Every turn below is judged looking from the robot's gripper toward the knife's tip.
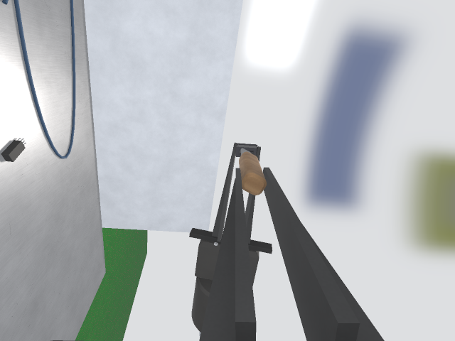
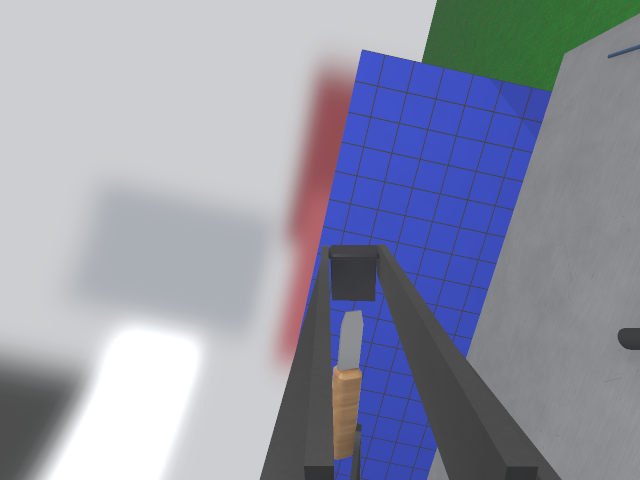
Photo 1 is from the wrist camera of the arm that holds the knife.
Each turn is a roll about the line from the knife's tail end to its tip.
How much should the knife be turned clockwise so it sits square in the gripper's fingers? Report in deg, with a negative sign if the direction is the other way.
-29.8

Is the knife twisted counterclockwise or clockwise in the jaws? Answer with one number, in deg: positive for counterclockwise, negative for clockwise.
-29.8
